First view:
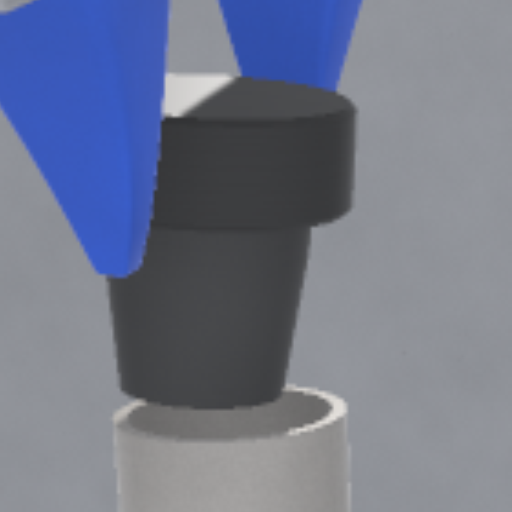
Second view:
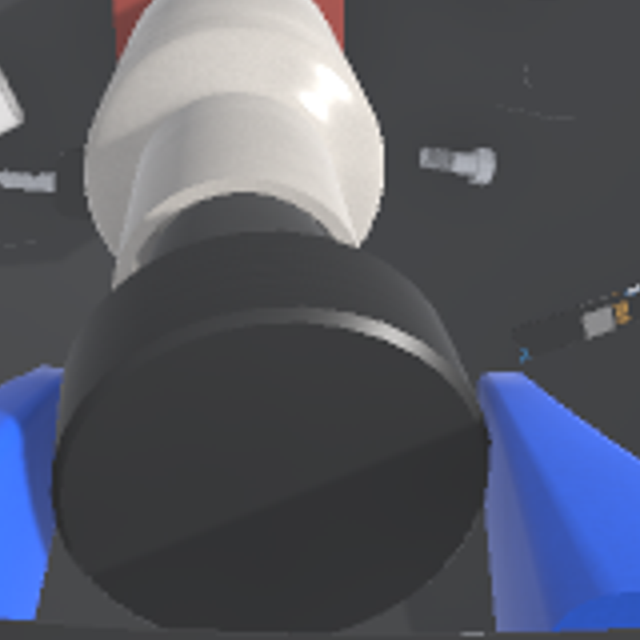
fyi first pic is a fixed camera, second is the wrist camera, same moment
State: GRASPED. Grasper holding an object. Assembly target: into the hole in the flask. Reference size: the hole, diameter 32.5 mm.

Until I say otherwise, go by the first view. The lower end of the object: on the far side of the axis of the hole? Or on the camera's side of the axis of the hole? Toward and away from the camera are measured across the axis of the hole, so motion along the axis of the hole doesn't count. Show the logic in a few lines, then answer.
The first view: leading end at (201, 388), hole at (229, 412)
The second view: leading end at (240, 277), hole at (240, 300)
Let g be the gap along the axis, d the offset away from the first view's camera, and s the offset to the right in the first view
s ≈ -4.1 mm
In the first view it looks 4.0 mm out along the axis: 0.97 g + 0.24 d = 4.0
In the second view it looks 0.2 mm across the axis (right is positive): 0.83 d + 0.56 s = 0.2
Solving: g = 3.4 mm, d = 3.0 mm
Answer: Far side

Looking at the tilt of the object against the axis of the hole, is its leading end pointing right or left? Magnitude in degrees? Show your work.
Leading end at (201, 388)
30 mm back along its center line: (207, 199)
If it were straight, that would be at (189, 199)
The difference has a component of 17.9 px right
At about 6.48 px/mm, that's 17.9 / 6.48 = 2.8 mm
Its tail end leans asin(2.8 / 30) = 5° that way, so its leading end points left
Answer: 5° left

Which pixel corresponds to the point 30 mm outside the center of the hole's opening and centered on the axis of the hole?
(217, 223)

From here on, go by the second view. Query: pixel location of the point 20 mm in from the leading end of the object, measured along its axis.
(252, 360)

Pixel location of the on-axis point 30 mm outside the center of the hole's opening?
(247, 415)

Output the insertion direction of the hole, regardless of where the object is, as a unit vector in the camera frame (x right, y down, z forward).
[-0.20, -0.46, 0.86]

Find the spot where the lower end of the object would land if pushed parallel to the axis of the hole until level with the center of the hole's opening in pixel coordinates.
(239, 267)

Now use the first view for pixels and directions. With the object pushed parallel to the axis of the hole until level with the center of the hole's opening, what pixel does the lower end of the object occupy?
(202, 409)

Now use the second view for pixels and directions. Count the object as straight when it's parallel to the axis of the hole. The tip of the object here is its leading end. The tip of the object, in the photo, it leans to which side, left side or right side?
left

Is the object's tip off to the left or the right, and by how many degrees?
The left, 3°
